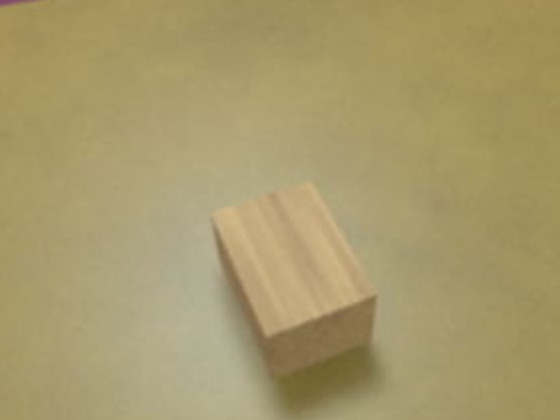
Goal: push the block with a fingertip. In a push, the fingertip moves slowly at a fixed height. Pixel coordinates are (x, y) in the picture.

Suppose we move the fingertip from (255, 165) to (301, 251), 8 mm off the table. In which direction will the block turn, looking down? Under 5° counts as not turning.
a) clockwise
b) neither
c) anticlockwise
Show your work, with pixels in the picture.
In the picture, it goes mostly down.
The center of mass is at (291, 276). Projected to the push's height, it's at (291, 281).
The push's line passes right of the center of mass.
Pushing down, right of the center of mass, turns it clockwise.
Answer: a
